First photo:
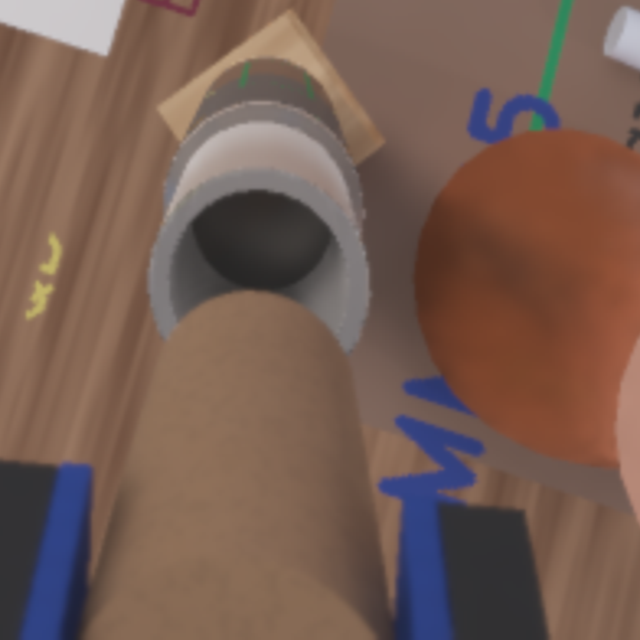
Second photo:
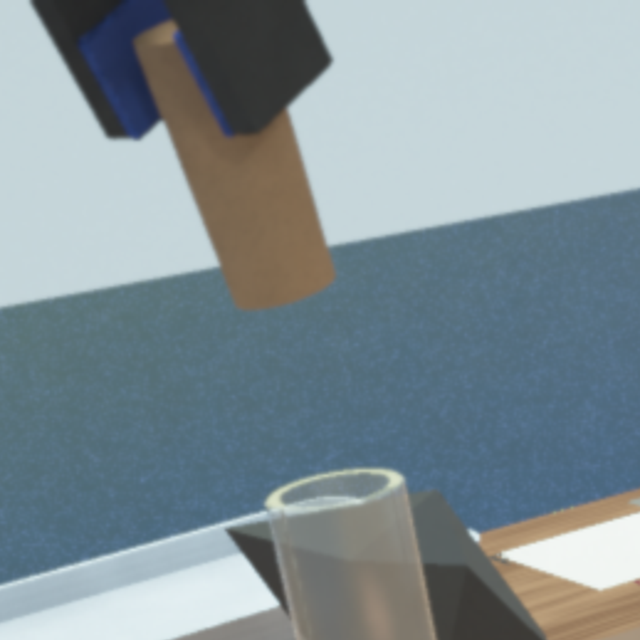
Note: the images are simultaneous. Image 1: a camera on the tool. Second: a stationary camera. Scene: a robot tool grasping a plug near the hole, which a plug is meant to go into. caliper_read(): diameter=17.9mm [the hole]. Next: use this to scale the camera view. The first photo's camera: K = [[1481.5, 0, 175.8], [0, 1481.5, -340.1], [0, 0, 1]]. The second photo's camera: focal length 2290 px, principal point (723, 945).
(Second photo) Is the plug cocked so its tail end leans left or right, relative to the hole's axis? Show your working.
Tip at (285, 289)
20 mm back along its center line: (240, 157)
If it were straight, that would be at (255, 151)
The difference has a component of 16.1 px left
At about 6.9 px/mm, that's 16.1 / 6.9 = 2.3 mm
Its tail end leans asin(2.3 / 20) = 7° that way, so its tip points right
Final answer: left
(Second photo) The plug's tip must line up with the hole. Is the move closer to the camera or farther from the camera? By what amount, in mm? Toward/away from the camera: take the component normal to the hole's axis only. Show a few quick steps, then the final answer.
Tip at (285, 289), hole at (334, 489)
Gap along the axis ≈ 31.5 mm
Pushed straight in, it lands at (328, 492)
Its miss has a component of 1.7 px closer to the camera
Scale that way ≈ 1.62 px/mm
Offset = 1.7 / 1.62 = 1.0 mm
Final answer: farther, 1.0 mm
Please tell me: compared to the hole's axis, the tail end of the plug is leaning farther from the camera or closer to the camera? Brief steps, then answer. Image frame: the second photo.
If it were straight, the plug would be seen about 80° from end-on
It's seen about 75° from end-on
Its tail end leans 80 - 75 = 5° closer to the camera, so its tip points farther from the camera
Final answer: closer
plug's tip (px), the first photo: (253, 393)
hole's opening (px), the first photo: (258, 284)
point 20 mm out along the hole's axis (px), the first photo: (255, 335)
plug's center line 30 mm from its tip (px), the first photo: (238, 629)
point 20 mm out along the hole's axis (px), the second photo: (307, 362)
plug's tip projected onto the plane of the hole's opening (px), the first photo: (258, 299)
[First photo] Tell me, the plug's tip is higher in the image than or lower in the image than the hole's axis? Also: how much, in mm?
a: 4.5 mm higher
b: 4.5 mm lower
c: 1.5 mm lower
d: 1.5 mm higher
c
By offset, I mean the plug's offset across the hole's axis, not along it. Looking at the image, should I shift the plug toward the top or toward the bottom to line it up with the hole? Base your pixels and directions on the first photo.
Shift it toward the top of the image.
